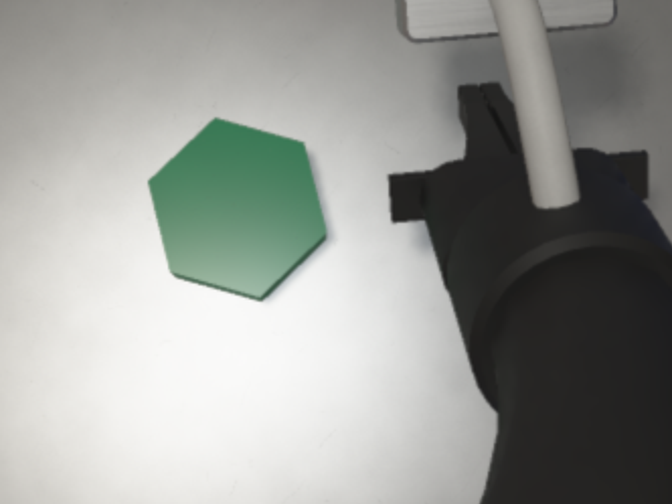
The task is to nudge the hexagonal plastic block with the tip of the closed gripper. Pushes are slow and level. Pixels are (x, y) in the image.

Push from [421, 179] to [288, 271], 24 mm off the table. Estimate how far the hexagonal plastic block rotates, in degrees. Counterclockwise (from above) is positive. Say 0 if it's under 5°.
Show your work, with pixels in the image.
In the image, it goes mostly left.
The center of mass is at [238, 211].
The push's line passes below the center of mass.
Pushing left, below the center of mass, turns it clockwise.
Answer: -30
